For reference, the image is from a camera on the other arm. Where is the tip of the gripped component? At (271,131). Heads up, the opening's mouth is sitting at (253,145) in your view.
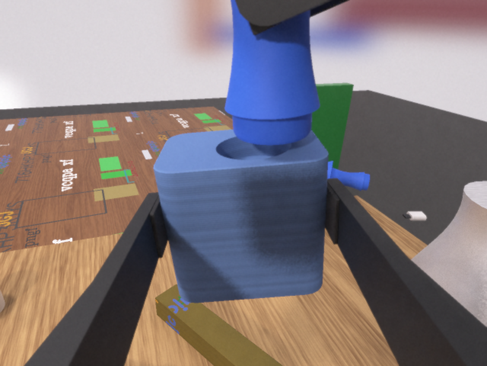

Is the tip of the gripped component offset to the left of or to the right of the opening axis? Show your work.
Tip at (271,131), opening at (253,145)
Gap along the axis ≈ 4.3 mm
Pushed straight in, it lands at (272,146)
Its miss has a component of 19.1 px right
Scale that way ≈ 3.4 px/mm
Offset = 19.1 / 3.4 = 5.6 mm
Answer: Right
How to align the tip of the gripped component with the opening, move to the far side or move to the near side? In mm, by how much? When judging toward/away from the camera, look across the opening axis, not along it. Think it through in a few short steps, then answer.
Tip at (271,131), opening at (253,145)
Gap along the axis ≈ 4.3 mm
Pushed straight in, it lands at (272,146)
Its miss has a component of 1.5 px to the near side
Scale that way ≈ 1.15 px/mm
Offset = 1.5 / 1.15 = 1.3 mm
Answer: 1.3 mm to the far side
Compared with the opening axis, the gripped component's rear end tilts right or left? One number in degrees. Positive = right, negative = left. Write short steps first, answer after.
Tip at (271,131)
20 mm back along its center line: (271,57)
If it were straight, that would be at (269,57)
The difference has a component of 1.7 px right
At about 3.88 px/mm, that's 1.7 / 3.88 = 0.4 mm
Its rear end leans asin(0.4 / 20) = 1° that way, so its tip points left
Answer: 1
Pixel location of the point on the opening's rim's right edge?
(291,143)
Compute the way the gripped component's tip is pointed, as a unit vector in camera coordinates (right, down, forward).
[0.06, 0.88, 0.47]
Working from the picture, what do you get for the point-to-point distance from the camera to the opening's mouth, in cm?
10.0 cm
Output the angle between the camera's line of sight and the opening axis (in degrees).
70
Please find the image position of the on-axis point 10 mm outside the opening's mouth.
(251,112)
